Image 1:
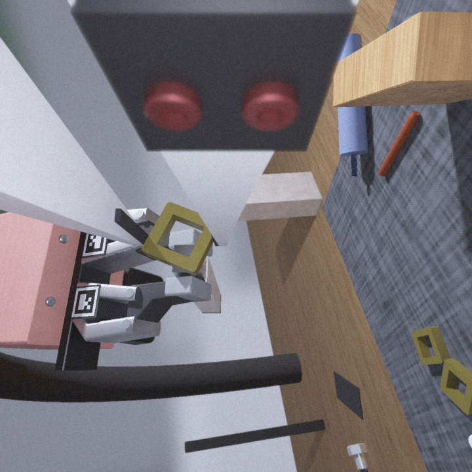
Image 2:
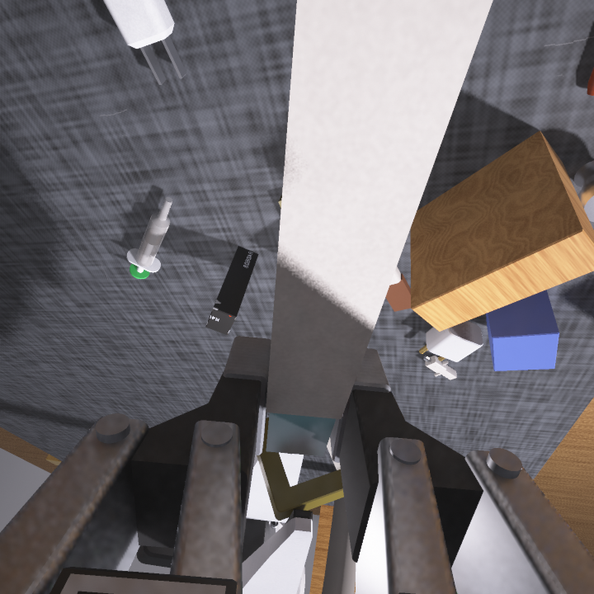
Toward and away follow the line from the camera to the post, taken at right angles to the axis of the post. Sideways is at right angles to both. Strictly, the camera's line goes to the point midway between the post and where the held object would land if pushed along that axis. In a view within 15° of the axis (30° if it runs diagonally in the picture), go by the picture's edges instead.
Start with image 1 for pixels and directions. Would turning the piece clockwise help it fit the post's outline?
No.

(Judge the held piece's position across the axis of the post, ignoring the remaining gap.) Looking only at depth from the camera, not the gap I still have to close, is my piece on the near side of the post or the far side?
It's on the far side.

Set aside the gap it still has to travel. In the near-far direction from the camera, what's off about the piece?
It's too far from the camera.

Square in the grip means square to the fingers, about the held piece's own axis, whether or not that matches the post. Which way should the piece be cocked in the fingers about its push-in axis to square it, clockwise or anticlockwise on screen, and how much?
anticlockwise, 22.9°

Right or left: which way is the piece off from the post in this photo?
It's off to the right.

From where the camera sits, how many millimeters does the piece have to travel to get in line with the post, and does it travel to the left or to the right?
2 mm, to the left
